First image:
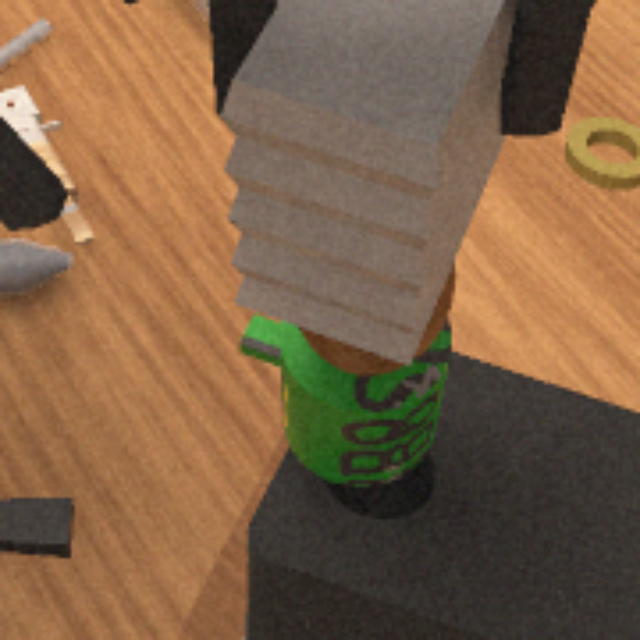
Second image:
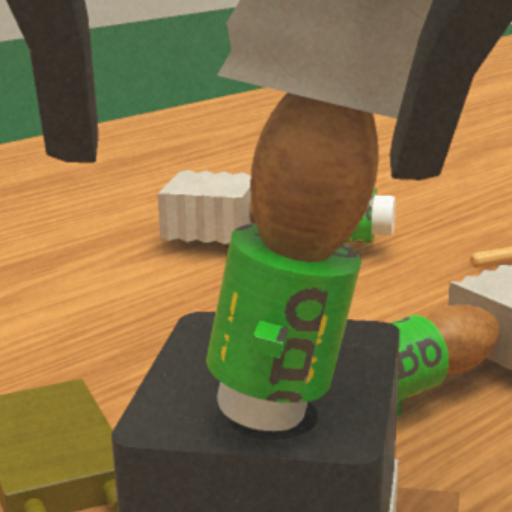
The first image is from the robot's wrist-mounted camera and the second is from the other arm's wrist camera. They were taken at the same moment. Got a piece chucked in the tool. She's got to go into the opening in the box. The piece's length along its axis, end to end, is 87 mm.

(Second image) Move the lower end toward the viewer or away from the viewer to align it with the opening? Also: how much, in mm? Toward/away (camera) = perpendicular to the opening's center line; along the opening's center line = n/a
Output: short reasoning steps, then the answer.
The second image: lower end at (260, 408), opening at (273, 416)
The first image: lower end at (357, 438), opening at (380, 472)
Let g be the gap along the axis, d the offset away from the second image's camera, and s the offset to the right in the second image
s ≈ -2.2 mm
In the second image it looks 1.3 mm out along the axis: 0.87 g + 0.49 d = 1.3
In the first image it looks -3.9 mm across the axis (right is positive): 1.0 d - 0.04 s = -3.9
Solving: g = 3.7 mm, d = -4.0 mm
Answer: Away, 4.0 mm

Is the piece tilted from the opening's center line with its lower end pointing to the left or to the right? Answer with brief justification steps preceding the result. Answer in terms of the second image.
Lower end at (260, 408)
50 mm back along its center line: (326, 116)
If it were straight, that would be at (254, 109)
The difference has a component of 72.4 px to the right
At about 6.8 px/mm, that's 72.4 / 6.8 = 10.6 mm
Its rear end leans asin(10.6 / 50) = 12° that way, so its lower end points to the left
Answer: Left

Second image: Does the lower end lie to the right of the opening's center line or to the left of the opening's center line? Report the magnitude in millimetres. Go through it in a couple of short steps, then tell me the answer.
Lower end at (260, 408), opening at (273, 416)
Gap along the axis ≈ 3.8 mm
Pushed straight in, it lands at (260, 428)
Its miss has a component of 13.1 px to the left
Scale that way ≈ 5.9 px/mm
Offset = 13.1 / 5.9 = 2.2 mm
Answer: Left, 2.2 mm
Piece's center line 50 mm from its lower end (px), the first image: (374, 236)
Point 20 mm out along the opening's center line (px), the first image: (395, 381)
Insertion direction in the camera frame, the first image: [-0.12, 0.67, 0.73]
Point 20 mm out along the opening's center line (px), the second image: (271, 309)
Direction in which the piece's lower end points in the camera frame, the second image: [-0.20, 0.89, 0.41]
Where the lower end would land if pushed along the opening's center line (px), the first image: (355, 455)

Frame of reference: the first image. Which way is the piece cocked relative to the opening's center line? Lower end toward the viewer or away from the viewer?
Away

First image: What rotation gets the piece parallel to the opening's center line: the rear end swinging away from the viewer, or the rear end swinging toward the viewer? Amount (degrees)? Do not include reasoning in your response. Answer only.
Away, 12°
